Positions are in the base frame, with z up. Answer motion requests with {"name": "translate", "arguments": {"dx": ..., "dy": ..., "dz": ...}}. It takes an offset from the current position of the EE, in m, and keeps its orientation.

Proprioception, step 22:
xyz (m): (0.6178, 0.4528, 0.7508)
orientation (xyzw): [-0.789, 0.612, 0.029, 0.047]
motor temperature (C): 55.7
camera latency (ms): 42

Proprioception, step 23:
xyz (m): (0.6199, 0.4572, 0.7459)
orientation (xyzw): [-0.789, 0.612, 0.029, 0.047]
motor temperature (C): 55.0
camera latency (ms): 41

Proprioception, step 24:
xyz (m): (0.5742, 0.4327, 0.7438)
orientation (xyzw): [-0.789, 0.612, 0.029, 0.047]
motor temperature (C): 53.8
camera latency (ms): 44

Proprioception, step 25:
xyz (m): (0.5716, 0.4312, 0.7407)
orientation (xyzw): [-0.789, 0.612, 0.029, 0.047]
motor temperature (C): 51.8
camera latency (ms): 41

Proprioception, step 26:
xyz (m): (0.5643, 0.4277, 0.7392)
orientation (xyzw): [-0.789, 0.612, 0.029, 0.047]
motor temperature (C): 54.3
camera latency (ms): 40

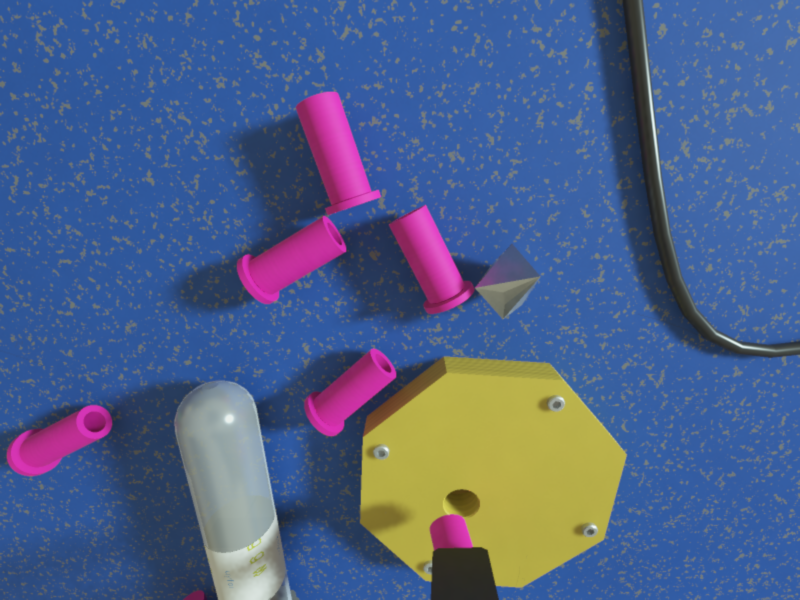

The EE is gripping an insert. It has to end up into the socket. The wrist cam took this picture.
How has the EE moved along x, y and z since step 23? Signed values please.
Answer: (-0.0556, -0.0295, -0.0067)
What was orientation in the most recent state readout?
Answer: [-0.789, 0.612, 0.029, 0.047]
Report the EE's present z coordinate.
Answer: 0.7392 m
